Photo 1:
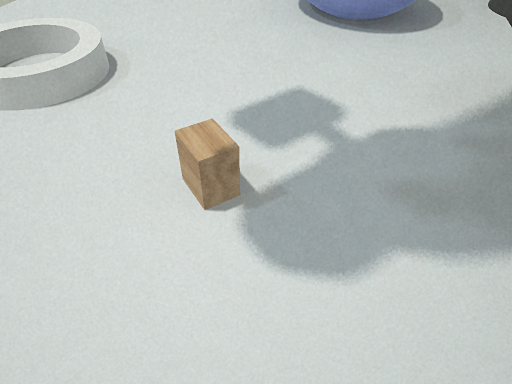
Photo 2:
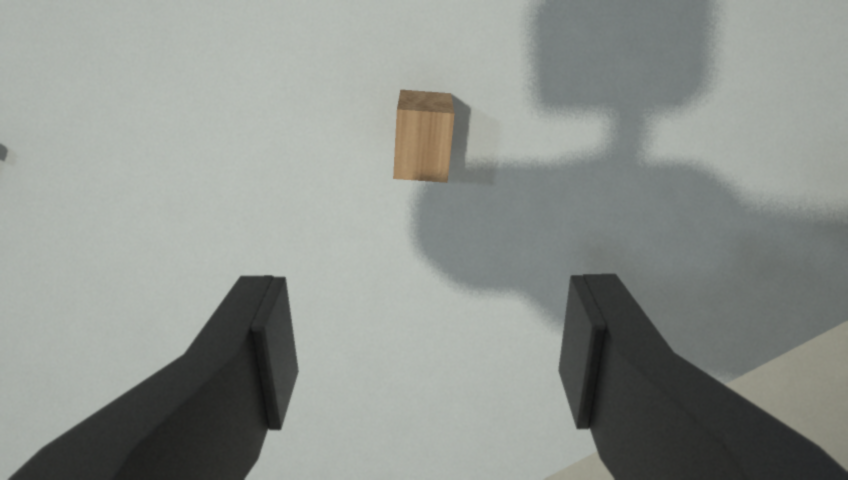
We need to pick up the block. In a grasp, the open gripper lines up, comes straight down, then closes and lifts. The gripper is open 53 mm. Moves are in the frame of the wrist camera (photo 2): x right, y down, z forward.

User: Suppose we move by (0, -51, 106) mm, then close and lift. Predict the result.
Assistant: The fingers miss it, and close on air.

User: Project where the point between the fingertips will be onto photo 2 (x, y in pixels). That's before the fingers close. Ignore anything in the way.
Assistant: (426, 150)

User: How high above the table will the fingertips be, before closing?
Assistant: 36 mm

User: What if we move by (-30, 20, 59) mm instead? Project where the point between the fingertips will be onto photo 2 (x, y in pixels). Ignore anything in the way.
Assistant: (327, 361)

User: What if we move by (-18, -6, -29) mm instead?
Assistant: (308, 313)

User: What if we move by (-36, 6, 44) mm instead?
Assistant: (294, 321)
